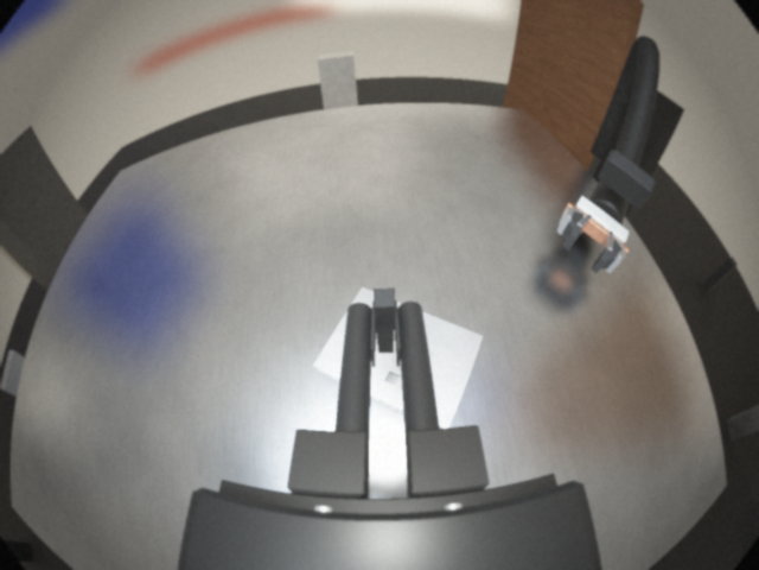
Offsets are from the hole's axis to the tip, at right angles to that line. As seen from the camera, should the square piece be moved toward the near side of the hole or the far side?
near
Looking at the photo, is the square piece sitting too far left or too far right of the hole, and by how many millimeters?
Too far left, 5 mm
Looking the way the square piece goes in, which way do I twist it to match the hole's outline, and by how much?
Clockwise, 27°
